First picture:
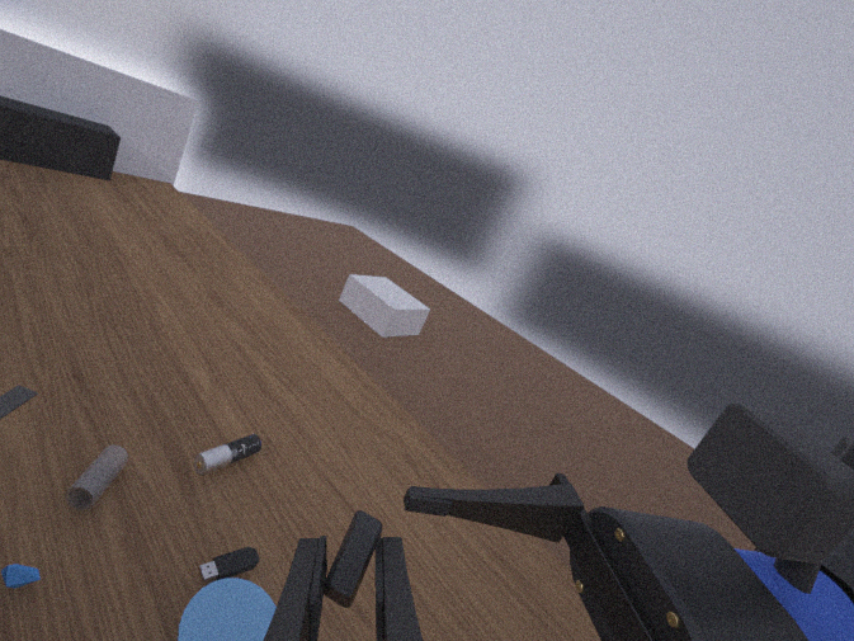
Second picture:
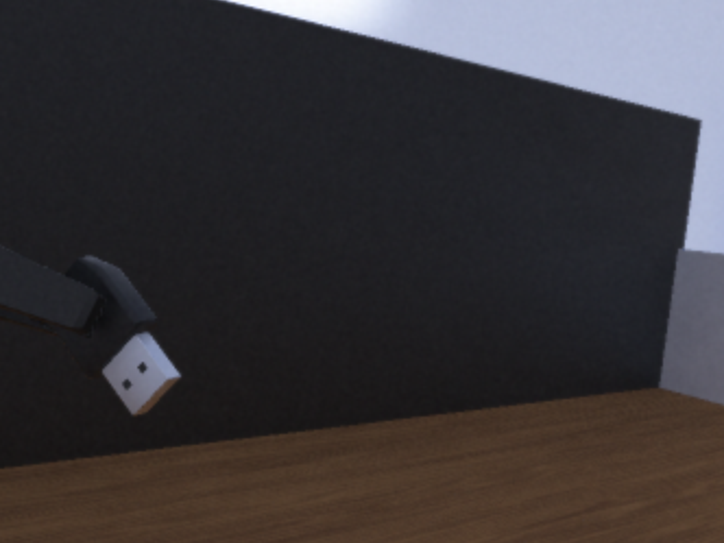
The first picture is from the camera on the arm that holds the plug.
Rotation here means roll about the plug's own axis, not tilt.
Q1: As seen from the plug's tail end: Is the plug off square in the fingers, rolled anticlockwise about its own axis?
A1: no
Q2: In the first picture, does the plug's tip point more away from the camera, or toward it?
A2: away
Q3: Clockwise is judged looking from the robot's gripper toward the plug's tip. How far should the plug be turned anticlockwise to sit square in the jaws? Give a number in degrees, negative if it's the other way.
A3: 27
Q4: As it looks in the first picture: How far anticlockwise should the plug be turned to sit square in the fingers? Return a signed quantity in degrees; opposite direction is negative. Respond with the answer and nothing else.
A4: 27
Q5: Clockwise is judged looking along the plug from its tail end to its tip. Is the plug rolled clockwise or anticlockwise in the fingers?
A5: clockwise
